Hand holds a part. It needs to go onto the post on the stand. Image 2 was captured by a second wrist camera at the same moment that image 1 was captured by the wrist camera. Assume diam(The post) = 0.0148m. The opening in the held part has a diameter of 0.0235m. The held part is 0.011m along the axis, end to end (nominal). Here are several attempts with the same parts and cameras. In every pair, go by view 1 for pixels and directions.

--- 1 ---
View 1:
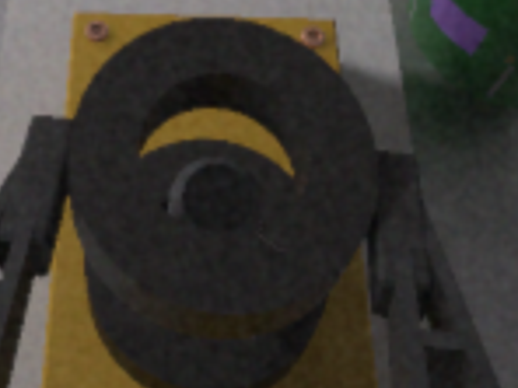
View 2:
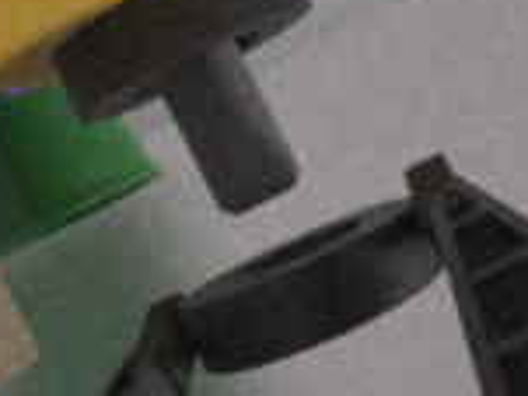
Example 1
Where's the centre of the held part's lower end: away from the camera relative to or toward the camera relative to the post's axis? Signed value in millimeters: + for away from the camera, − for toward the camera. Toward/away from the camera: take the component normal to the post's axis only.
-1.7

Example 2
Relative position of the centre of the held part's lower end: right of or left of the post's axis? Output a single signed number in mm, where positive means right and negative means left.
-0.7
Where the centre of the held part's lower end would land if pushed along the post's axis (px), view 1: [211, 207]

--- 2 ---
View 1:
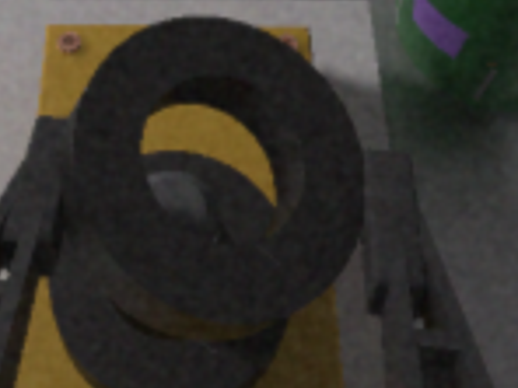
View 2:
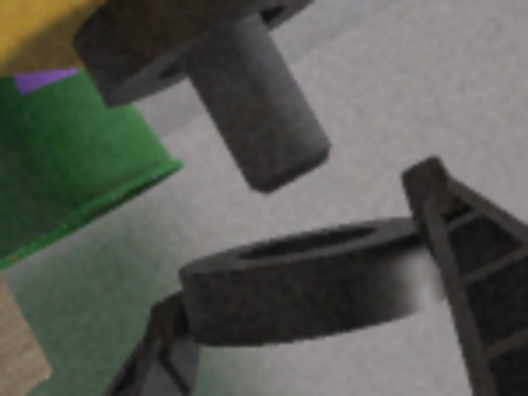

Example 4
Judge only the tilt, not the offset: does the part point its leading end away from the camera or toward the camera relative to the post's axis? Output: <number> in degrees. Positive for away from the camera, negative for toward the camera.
3.6

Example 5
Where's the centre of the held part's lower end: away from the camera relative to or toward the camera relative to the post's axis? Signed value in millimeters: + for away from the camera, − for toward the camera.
0.7

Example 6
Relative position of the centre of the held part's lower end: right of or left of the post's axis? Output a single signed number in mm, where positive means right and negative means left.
4.0
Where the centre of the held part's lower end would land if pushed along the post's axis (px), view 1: [197, 208]

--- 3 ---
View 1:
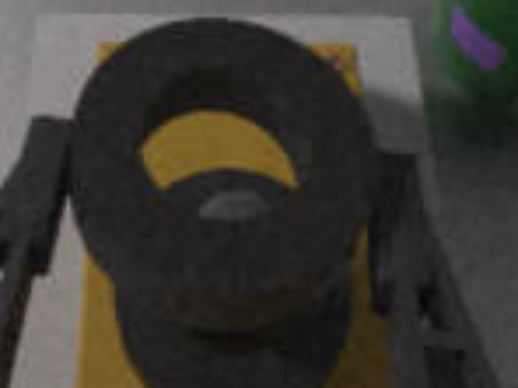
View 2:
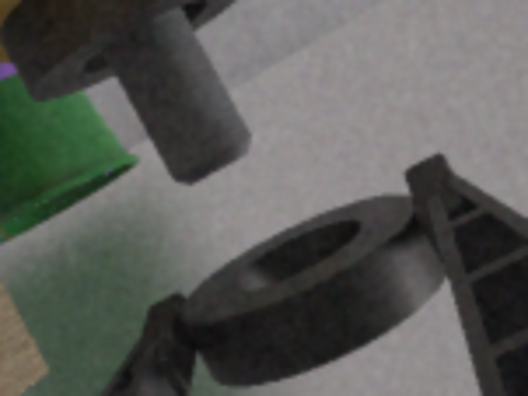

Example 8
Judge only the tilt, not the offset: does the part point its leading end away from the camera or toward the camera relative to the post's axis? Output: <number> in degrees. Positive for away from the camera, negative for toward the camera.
-7.9

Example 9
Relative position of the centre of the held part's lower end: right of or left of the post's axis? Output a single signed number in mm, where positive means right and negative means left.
-4.4
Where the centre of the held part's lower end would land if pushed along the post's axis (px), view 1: [212, 228]

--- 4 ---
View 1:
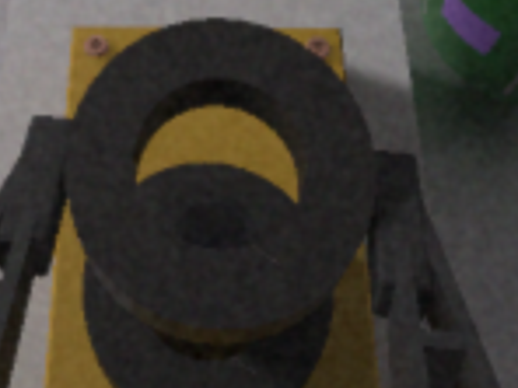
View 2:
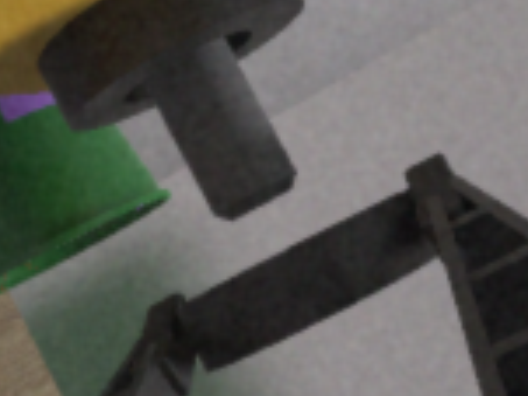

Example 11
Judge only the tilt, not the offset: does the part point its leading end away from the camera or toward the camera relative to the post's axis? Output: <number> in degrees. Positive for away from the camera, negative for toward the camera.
3.2

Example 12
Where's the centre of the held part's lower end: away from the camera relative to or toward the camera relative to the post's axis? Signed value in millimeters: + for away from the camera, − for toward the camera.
5.1

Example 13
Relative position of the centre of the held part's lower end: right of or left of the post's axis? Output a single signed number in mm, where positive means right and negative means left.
0.1
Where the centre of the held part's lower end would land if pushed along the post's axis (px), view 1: [215, 203]

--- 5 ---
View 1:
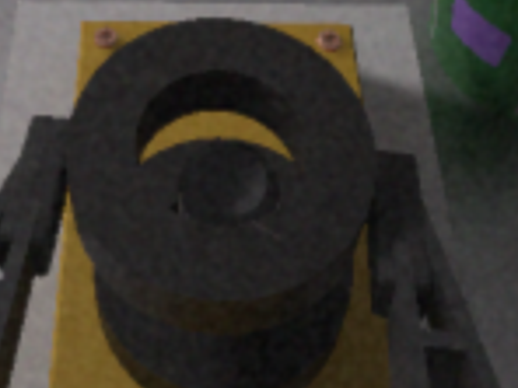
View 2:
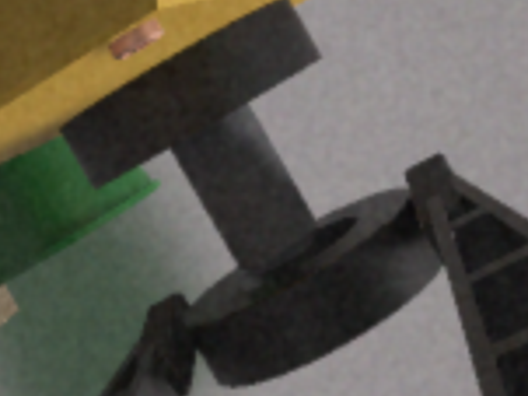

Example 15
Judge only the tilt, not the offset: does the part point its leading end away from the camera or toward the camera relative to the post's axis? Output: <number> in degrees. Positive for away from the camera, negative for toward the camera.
0.1

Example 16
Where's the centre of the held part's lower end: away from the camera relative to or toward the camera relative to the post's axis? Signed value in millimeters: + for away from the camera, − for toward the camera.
-0.9

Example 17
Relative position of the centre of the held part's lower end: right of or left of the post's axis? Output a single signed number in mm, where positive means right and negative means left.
-1.7
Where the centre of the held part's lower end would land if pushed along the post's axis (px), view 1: [217, 183]

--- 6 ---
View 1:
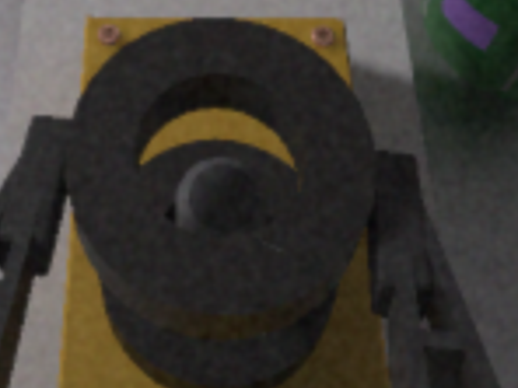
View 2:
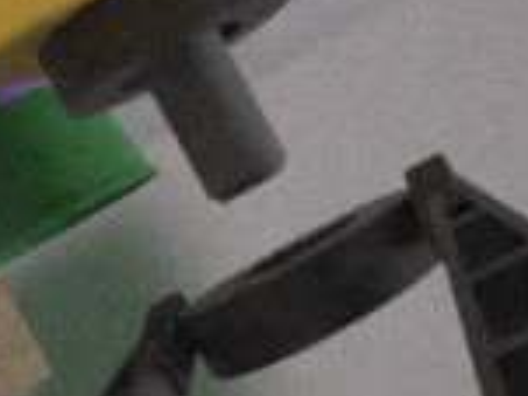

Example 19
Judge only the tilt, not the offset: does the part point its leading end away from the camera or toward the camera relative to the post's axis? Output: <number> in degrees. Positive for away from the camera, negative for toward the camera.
0.0

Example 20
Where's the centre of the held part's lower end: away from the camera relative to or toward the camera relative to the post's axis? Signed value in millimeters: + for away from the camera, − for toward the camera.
-3.0

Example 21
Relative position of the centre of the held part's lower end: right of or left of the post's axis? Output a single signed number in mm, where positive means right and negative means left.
-1.1
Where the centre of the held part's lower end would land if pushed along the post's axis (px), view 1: [214, 215]
